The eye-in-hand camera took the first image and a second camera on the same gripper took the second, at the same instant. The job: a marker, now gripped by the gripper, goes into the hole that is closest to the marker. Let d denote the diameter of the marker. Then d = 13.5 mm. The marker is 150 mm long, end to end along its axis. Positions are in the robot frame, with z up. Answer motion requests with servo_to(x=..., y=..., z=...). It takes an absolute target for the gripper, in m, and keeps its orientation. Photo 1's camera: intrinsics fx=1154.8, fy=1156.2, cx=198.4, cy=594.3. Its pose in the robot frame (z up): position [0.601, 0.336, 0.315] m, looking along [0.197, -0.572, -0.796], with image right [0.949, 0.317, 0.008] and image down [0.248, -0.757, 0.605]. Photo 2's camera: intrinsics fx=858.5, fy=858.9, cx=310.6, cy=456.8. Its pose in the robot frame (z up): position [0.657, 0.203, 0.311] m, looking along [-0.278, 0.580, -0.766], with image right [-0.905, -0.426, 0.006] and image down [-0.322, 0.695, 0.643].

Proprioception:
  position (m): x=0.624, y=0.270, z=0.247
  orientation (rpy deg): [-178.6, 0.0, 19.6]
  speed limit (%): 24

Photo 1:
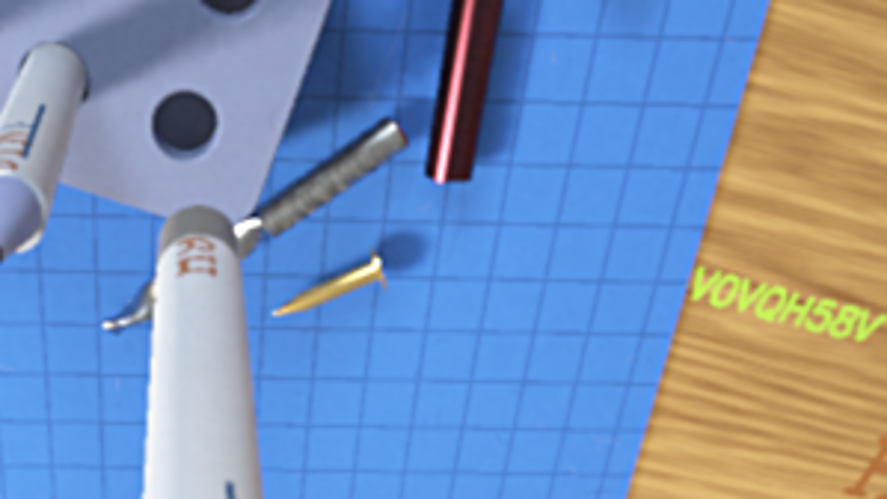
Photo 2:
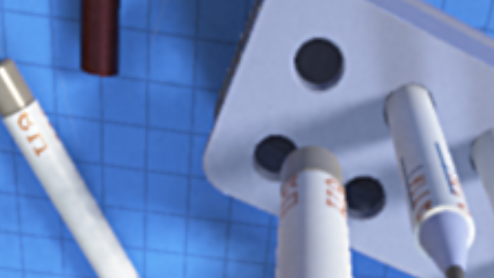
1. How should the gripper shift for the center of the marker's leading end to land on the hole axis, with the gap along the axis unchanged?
servo_to(x=0.623, y=0.268, z=0.247)
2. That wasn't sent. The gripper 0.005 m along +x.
servo_to(x=0.629, y=0.270, z=0.247)
